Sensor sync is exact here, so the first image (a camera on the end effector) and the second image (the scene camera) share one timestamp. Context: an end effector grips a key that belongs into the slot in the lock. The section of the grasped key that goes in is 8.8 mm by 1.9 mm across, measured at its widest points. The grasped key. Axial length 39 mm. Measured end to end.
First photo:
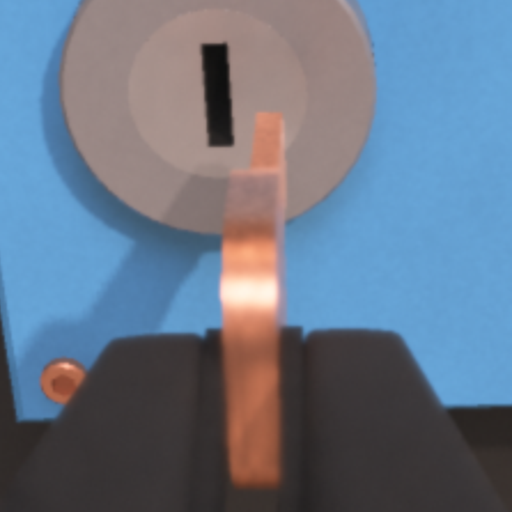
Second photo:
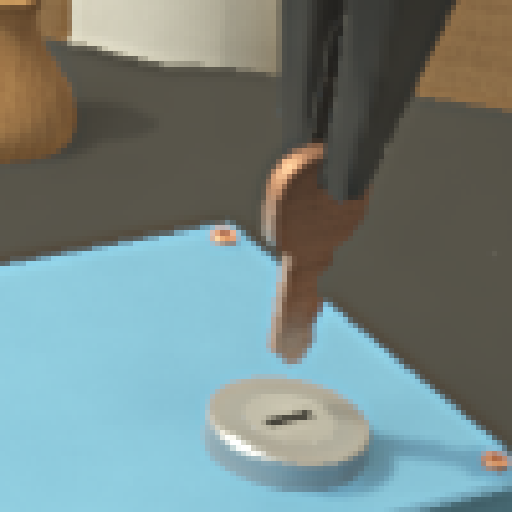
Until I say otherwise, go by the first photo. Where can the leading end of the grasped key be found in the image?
(272, 152)
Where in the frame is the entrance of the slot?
(217, 95)
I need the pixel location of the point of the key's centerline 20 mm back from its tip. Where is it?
(263, 260)
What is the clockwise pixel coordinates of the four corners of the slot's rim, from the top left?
(200, 43), (227, 42), (234, 146), (208, 146)
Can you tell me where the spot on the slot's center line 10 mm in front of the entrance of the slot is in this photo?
(211, 143)
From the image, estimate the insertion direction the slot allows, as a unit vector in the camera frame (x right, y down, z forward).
[0.00, -0.50, 0.87]
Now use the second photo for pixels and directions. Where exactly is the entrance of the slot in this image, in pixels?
(289, 418)
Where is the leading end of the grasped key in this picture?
(290, 360)
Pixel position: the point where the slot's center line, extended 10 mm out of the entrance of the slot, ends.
(300, 364)
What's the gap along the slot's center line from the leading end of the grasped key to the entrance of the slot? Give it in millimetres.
7.7 mm
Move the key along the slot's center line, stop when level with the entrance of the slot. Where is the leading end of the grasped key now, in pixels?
(282, 401)
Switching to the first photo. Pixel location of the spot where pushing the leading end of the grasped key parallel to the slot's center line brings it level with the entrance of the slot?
(274, 115)
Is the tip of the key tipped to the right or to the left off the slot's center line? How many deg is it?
1.1° right
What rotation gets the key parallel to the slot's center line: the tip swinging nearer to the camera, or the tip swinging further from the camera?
nearer
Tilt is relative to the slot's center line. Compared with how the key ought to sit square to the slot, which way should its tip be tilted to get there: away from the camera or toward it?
Toward it
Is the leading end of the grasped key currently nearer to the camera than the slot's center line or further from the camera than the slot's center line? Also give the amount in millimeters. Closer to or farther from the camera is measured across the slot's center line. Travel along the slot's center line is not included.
1.3 mm further
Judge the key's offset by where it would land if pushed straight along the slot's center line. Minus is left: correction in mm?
-4.8 mm
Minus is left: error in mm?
4.8 mm
